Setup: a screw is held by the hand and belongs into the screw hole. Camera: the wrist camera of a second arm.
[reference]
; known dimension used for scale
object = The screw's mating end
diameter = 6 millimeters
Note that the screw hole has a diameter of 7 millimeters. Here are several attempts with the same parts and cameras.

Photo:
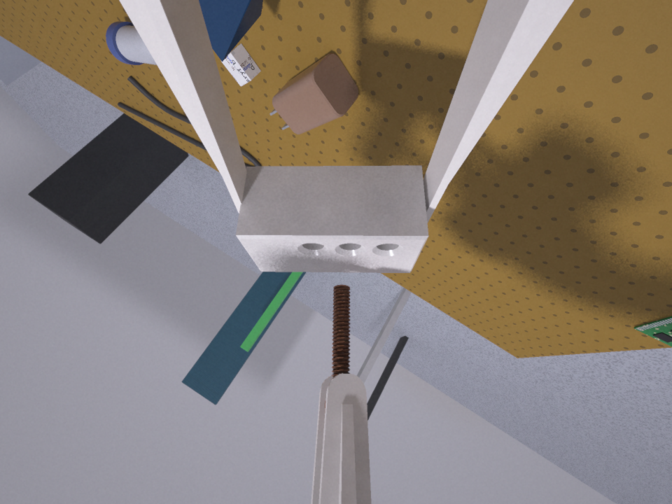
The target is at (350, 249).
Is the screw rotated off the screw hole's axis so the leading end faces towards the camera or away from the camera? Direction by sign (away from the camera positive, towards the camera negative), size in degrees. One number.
+2

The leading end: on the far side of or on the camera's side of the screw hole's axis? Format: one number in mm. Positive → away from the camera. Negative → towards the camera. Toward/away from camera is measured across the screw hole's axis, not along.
+13.1

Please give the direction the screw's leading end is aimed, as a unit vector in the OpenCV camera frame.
[0.02, -0.90, 0.43]

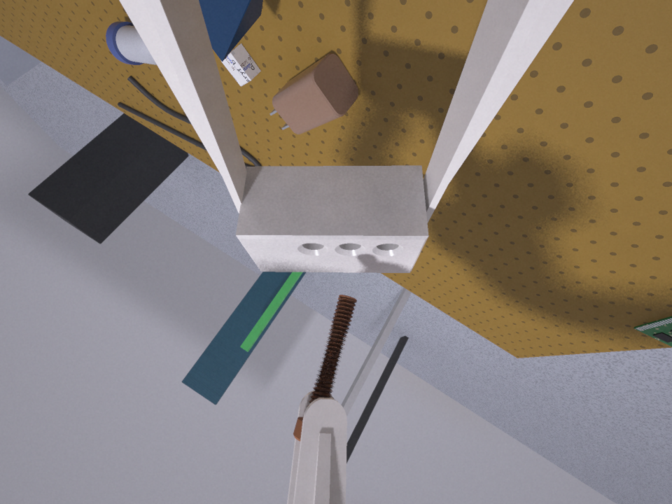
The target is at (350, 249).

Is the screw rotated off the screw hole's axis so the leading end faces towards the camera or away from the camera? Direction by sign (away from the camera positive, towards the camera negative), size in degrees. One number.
-5

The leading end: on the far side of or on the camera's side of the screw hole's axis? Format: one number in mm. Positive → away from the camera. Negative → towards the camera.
+1.8

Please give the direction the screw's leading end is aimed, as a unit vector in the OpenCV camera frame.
[0.27, -0.92, 0.30]

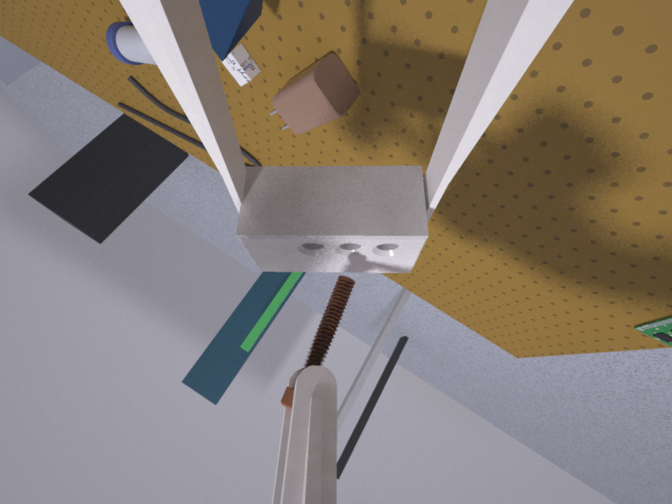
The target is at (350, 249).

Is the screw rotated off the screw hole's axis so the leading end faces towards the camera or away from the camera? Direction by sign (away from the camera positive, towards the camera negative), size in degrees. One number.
-1

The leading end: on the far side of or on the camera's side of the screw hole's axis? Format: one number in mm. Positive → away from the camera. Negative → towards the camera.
+3.5

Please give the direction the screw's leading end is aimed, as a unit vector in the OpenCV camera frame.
[0.37, -0.86, 0.35]

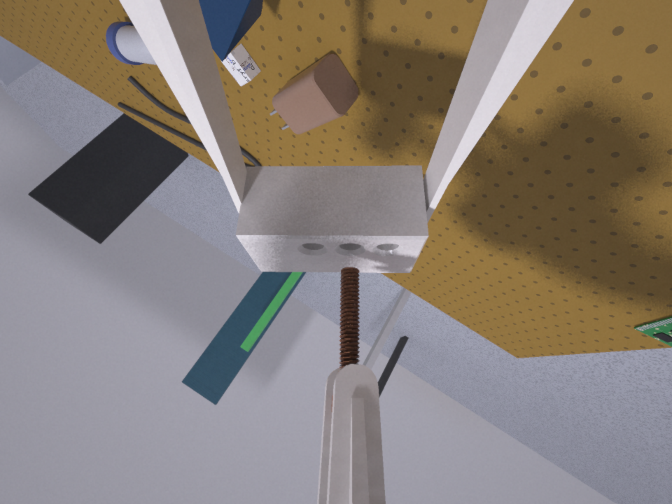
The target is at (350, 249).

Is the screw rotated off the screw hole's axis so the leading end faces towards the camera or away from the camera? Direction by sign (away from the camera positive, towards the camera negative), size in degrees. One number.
0

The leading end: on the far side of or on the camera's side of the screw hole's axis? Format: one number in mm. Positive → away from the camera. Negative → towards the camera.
0.0

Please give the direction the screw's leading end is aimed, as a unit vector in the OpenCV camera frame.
[0.03, -0.92, 0.40]

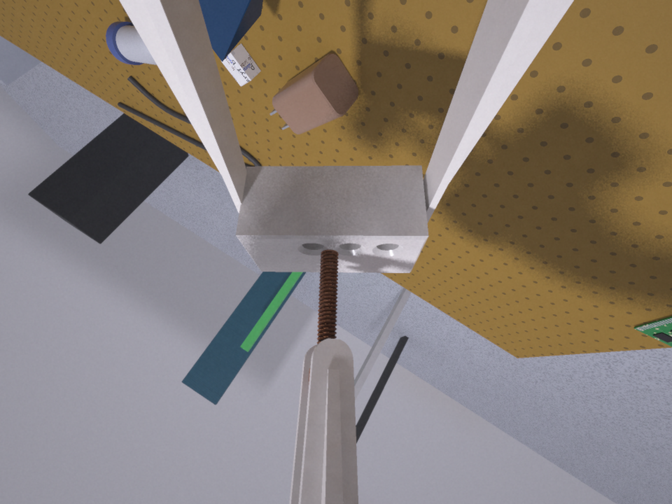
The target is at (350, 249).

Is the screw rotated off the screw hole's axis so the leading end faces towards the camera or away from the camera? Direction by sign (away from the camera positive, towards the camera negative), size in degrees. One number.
0

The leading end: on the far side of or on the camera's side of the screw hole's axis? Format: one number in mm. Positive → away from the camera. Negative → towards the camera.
+2.5

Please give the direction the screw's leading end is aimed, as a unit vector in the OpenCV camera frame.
[0.03, -0.92, 0.40]

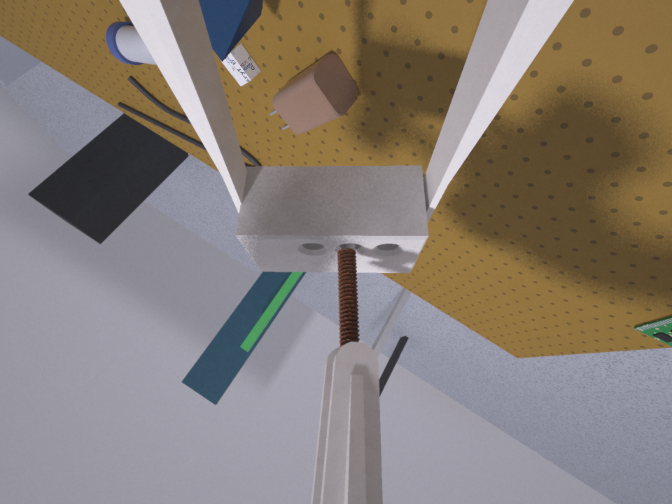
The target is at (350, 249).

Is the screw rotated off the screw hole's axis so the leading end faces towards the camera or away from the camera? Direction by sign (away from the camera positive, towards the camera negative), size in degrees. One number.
+1

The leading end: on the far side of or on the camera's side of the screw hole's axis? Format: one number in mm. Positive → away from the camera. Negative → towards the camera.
-2.1

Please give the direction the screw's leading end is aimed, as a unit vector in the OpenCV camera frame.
[-0.01, -0.91, 0.42]

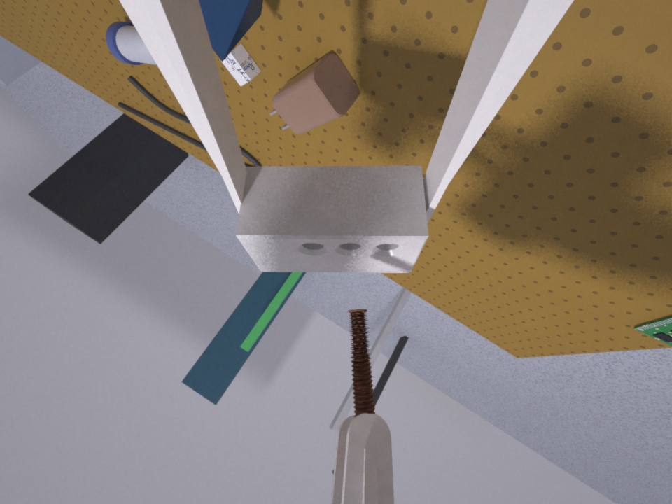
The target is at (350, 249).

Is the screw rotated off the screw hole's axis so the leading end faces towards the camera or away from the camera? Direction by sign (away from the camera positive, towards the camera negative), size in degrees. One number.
-11

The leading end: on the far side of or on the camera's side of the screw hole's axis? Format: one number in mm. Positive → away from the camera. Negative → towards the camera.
-0.7

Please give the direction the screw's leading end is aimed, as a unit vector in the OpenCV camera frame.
[-0.06, -0.97, 0.23]

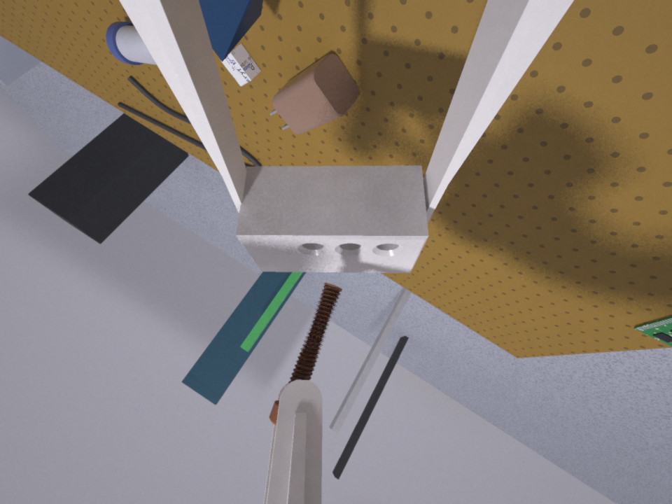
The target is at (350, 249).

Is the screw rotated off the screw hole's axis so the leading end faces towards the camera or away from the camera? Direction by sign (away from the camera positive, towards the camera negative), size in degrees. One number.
-10

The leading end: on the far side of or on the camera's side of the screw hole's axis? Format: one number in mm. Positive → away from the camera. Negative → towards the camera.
-1.2

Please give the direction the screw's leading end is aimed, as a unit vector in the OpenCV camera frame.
[0.33, -0.92, 0.22]
